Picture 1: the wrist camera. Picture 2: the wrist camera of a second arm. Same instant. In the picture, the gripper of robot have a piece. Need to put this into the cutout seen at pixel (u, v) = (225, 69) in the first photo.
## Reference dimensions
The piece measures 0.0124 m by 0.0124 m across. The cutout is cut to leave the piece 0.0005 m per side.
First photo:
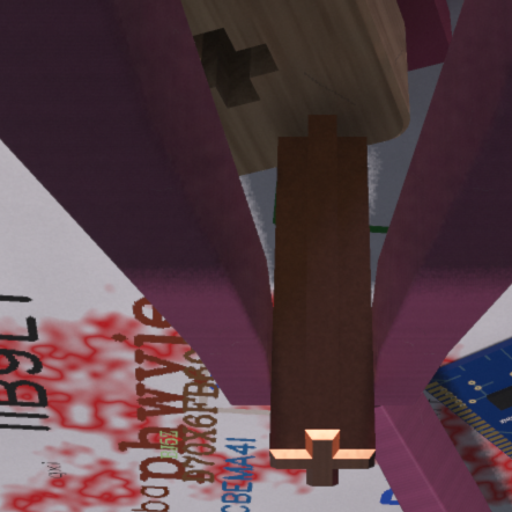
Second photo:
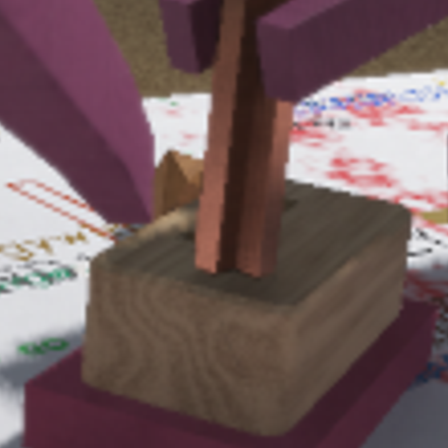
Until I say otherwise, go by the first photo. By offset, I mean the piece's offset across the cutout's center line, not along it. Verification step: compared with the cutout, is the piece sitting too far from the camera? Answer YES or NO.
YES
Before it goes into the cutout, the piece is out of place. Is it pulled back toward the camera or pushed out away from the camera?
Pushed out
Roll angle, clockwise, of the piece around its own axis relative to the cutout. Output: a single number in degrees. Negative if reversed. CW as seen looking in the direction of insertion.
19
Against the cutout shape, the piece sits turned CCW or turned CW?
CW
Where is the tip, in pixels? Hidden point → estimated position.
[322, 142]
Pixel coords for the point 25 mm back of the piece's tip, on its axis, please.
[322, 282]
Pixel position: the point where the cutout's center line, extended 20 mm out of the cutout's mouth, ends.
[218, 179]
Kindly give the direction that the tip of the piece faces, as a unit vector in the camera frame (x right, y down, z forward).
[0.00, -0.81, 0.58]
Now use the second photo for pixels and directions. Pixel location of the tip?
[233, 266]
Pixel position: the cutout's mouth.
[219, 242]
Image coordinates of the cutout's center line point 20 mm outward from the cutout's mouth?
[232, 120]
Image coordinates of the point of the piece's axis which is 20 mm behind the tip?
[248, 134]
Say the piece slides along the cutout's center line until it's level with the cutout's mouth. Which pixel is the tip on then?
[231, 281]
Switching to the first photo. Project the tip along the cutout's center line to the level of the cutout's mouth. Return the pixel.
[322, 130]
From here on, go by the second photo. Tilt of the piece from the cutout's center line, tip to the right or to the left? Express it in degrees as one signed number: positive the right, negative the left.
0
